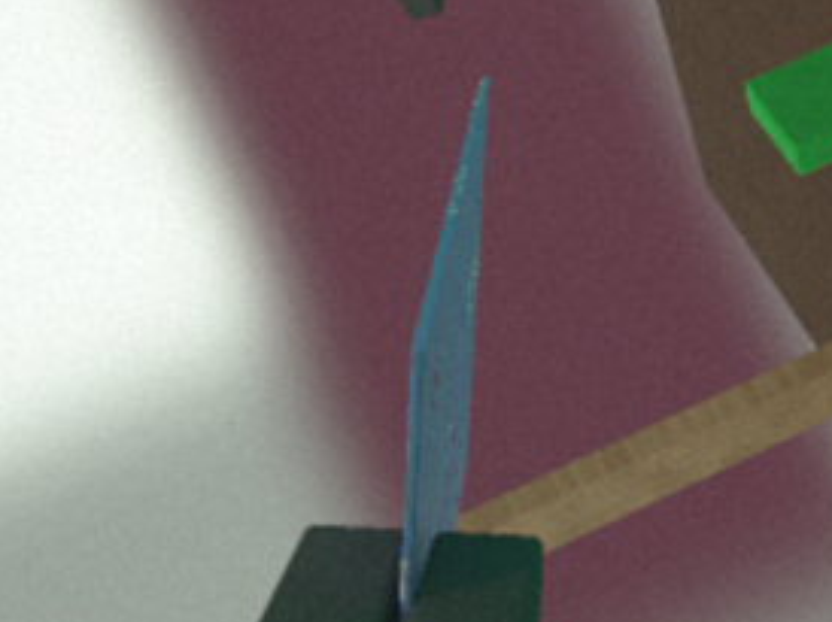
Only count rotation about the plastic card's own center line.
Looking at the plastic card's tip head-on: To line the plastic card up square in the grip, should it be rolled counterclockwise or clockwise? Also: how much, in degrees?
Clockwise, 2°
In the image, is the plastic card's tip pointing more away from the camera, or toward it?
Away
